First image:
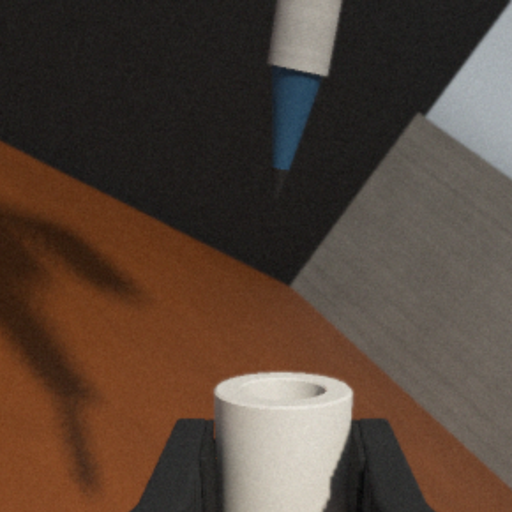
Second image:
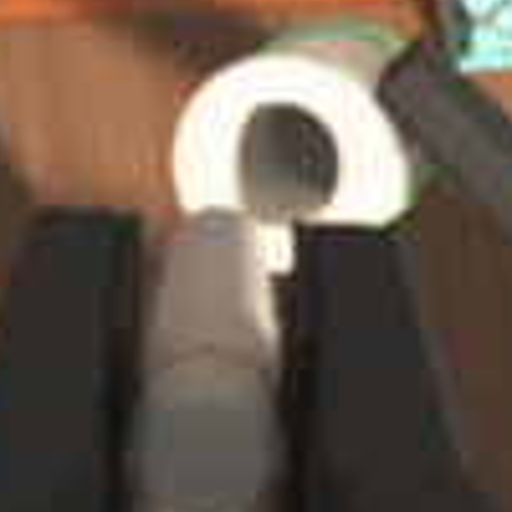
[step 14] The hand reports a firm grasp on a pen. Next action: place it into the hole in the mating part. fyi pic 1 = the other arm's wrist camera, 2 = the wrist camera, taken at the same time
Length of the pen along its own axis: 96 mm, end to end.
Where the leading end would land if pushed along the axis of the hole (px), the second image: (277,185)
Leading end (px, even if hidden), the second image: (217,227)
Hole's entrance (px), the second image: (276,164)
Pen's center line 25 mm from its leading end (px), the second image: (215,265)
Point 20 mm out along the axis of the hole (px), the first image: (284,265)
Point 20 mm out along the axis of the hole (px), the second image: (237,189)
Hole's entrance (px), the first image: (283,388)
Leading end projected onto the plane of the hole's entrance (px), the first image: (274,390)
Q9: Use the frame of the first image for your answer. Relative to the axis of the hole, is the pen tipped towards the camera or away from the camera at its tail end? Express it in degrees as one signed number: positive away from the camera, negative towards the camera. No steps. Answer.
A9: -7.2
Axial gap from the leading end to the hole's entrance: 30 mm
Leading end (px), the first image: (275,198)
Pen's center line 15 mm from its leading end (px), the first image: (294,89)
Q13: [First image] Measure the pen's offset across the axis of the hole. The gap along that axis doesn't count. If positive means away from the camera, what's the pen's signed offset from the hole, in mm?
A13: -2 mm
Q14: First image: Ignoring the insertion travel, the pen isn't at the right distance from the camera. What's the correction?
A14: Move it farther from the camera.
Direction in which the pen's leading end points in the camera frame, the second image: [-0.01, -0.19, 0.98]
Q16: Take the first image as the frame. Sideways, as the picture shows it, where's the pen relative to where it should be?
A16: Too far left
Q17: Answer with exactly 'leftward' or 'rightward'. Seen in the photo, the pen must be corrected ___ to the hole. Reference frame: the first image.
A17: rightward
